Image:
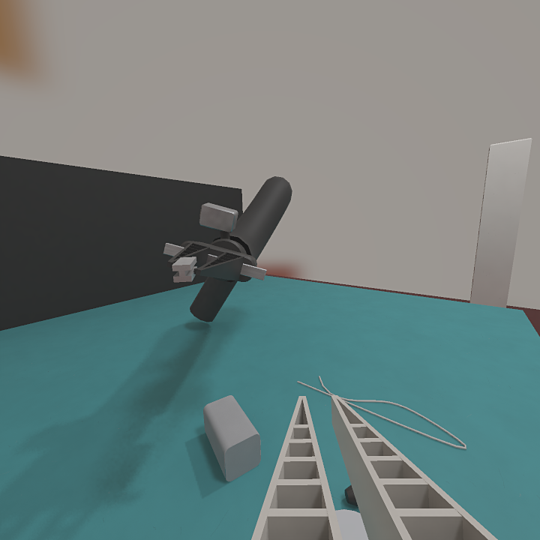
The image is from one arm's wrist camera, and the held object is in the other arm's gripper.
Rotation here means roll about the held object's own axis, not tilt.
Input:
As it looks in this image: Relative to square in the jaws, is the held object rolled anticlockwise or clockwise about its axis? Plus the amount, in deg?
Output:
anticlockwise, 16°
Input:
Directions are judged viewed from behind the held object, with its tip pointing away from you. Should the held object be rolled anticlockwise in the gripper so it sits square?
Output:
yes
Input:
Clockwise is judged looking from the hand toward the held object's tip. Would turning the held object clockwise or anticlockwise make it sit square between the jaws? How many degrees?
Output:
anticlockwise, 16°
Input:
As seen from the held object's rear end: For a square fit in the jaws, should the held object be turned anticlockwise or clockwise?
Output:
anticlockwise
